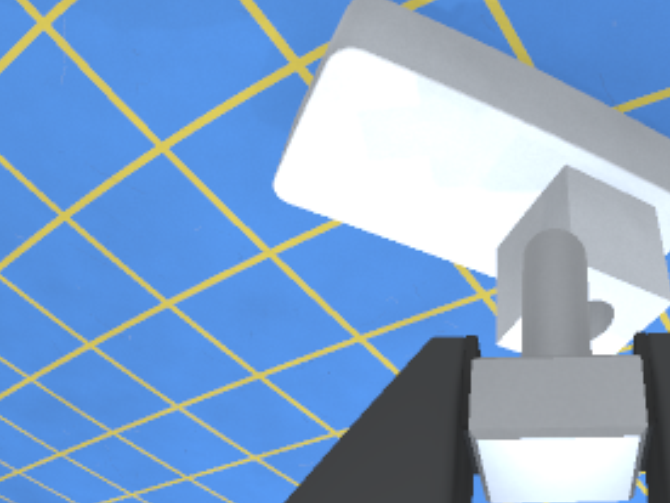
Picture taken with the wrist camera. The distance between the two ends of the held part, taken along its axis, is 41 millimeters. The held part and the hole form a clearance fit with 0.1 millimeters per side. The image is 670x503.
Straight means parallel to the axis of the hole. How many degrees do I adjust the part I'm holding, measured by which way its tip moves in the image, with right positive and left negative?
-1.9°

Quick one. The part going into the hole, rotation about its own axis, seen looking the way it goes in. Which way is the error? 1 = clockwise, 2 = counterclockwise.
2

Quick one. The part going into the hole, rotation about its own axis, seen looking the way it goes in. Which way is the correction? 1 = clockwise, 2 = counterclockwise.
1

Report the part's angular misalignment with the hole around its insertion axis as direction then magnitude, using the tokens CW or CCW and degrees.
CCW 33.3

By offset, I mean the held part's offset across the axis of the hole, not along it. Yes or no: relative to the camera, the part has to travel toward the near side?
No

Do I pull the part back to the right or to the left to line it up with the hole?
right

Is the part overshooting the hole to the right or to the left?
left

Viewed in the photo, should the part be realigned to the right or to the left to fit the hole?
Right
